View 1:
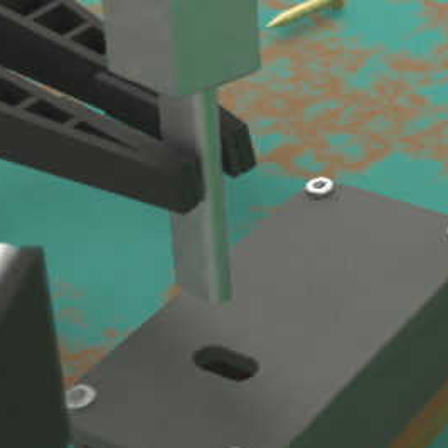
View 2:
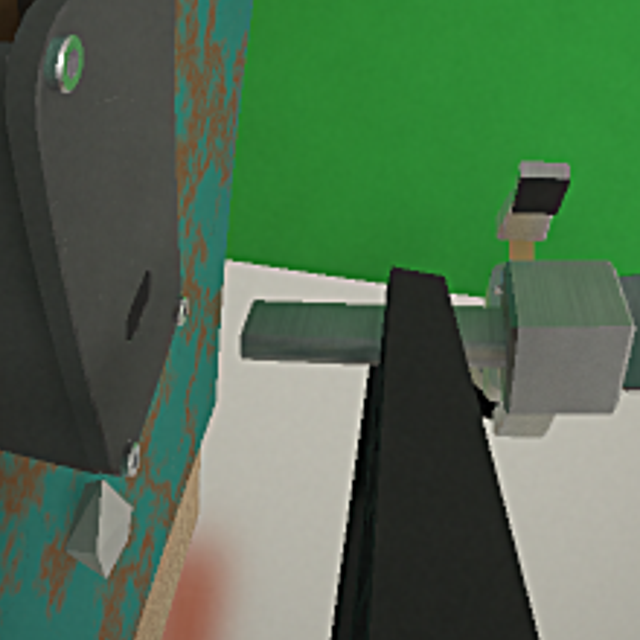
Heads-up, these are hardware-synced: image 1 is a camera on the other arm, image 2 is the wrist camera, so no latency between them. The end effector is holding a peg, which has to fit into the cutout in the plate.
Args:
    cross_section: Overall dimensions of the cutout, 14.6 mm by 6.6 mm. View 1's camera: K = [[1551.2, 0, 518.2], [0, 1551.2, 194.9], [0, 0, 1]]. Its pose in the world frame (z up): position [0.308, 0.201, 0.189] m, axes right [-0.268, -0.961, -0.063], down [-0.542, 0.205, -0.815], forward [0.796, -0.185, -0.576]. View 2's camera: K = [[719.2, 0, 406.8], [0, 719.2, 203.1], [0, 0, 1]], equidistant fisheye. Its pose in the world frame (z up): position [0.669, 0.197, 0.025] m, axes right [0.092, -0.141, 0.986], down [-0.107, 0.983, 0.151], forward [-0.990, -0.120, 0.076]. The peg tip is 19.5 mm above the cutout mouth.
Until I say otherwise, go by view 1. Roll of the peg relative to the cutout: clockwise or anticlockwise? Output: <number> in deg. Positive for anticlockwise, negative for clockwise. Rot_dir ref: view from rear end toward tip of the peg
-9
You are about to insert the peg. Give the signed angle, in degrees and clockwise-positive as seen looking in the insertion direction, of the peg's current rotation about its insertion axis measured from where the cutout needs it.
+9°
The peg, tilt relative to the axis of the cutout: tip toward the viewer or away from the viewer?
toward
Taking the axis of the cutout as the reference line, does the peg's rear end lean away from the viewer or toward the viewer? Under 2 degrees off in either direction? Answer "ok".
away
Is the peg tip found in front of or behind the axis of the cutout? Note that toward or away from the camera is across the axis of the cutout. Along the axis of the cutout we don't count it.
in front
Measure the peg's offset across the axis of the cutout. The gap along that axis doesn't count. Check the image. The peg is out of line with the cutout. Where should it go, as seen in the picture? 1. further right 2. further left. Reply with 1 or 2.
1
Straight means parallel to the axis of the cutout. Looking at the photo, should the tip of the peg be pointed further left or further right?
It should be pointed further right.
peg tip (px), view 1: (203, 289)
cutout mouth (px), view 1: (225, 362)
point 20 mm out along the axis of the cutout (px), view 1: (206, 282)
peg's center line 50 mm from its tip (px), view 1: (182, 37)
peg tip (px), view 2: (249, 329)
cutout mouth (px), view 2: (139, 305)
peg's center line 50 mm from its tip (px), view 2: (544, 336)
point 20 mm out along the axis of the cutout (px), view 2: (251, 324)
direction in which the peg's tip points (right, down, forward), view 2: [-1.00, -0.02, 0.04]
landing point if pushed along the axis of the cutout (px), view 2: (140, 310)
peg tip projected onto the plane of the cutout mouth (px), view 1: (221, 367)
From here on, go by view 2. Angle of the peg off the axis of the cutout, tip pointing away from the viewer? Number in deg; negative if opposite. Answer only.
+8
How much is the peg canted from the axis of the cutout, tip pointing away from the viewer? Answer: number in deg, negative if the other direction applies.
+8
